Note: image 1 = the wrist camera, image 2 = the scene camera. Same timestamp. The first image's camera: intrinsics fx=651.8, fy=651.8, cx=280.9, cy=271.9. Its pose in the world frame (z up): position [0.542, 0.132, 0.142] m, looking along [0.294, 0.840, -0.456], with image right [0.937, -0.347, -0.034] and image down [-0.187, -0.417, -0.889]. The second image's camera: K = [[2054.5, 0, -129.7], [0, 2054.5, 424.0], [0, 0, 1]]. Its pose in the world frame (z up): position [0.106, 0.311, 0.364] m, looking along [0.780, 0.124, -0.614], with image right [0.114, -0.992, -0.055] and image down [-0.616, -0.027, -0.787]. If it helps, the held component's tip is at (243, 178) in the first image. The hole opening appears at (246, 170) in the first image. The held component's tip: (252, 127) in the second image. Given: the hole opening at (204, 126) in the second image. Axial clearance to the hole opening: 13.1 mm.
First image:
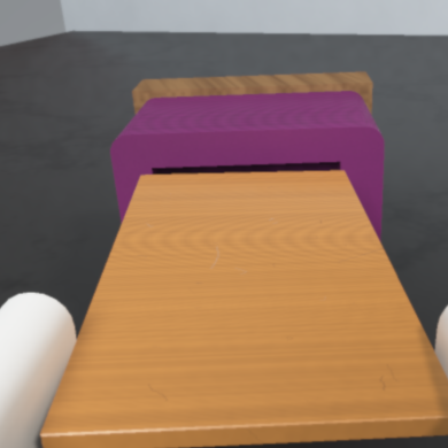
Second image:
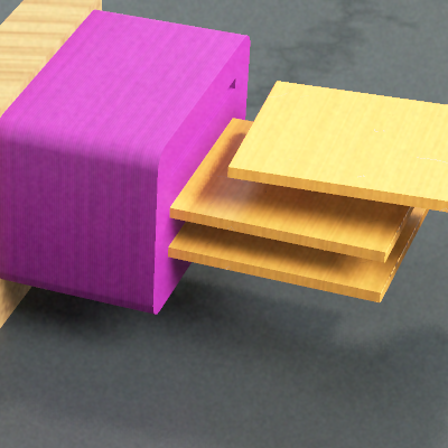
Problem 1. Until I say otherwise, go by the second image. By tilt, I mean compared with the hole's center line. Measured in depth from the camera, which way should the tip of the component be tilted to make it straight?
Away from the camera

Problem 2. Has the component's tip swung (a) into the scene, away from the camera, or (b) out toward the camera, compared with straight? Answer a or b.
b

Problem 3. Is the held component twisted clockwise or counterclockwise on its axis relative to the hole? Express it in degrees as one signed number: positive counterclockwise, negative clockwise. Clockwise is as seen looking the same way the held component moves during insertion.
-2

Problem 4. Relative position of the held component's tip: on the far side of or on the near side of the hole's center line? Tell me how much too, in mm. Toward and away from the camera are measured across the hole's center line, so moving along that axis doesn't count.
near side, 1.1 mm

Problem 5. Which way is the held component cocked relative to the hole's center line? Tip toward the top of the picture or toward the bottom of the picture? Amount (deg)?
down, 2°

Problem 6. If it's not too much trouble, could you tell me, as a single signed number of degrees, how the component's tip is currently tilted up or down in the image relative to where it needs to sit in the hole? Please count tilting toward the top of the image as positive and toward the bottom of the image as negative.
-2°
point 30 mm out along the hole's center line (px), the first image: (240, 212)
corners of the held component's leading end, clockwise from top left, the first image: (140, 174), (344, 170), (343, 181), (142, 186)
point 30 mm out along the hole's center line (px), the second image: (314, 147)
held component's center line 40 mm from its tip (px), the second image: (406, 150)
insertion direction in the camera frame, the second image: [-0.89, -0.24, 0.38]
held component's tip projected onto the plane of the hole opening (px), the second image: (204, 118)
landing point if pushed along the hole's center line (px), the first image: (246, 162)

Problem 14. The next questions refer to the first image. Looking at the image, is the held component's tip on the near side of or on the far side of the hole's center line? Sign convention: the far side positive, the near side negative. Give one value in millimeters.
-2.3
